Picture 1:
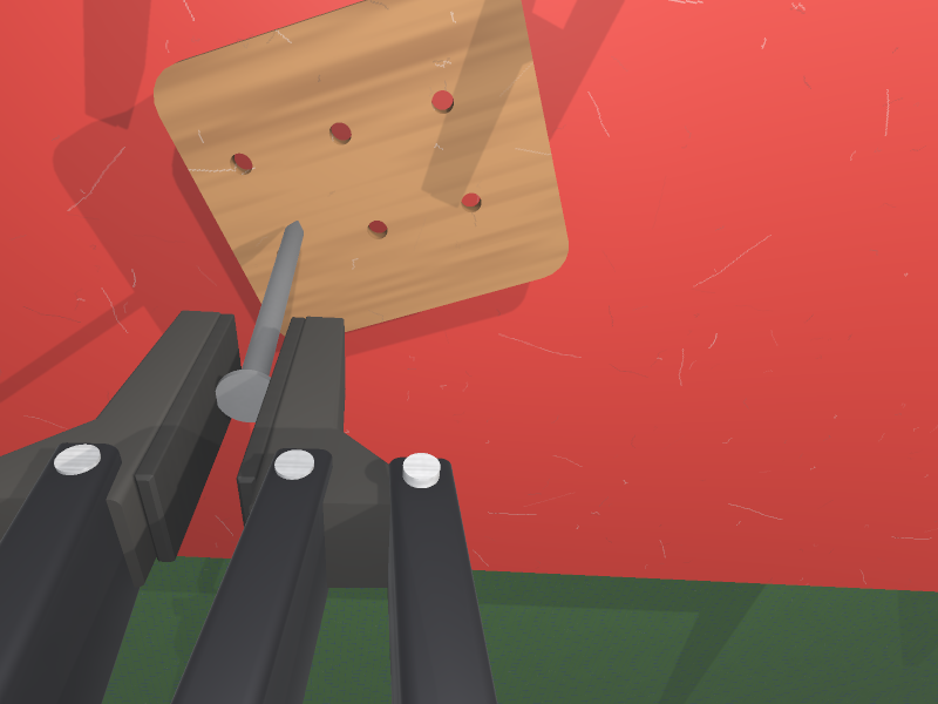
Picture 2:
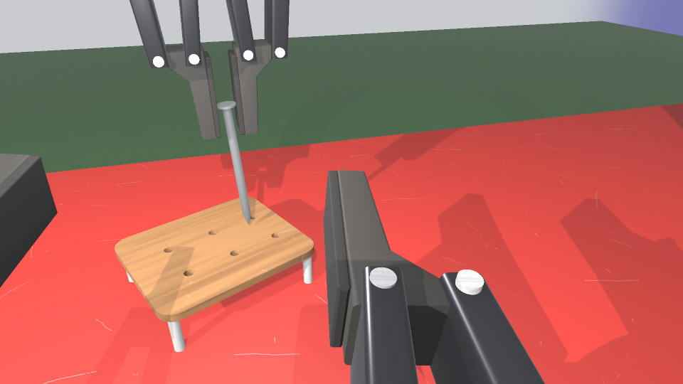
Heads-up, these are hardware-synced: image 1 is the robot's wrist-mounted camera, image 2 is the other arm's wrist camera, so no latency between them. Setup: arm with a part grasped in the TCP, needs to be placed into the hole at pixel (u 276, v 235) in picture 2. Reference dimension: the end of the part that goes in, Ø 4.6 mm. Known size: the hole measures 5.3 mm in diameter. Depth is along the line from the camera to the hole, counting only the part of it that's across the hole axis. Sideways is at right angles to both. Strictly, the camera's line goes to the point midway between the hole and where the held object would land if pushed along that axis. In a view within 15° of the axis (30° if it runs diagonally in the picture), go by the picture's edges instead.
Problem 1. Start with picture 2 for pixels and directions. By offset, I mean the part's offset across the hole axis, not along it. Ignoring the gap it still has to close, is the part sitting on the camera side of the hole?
No
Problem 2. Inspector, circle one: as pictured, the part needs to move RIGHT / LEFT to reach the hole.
Right
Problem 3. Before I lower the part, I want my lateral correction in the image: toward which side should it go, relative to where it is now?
The right.
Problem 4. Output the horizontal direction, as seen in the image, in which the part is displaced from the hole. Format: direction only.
left
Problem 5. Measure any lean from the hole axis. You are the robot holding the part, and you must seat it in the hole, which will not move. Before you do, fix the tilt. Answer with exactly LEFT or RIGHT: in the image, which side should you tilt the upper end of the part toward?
RIGHT
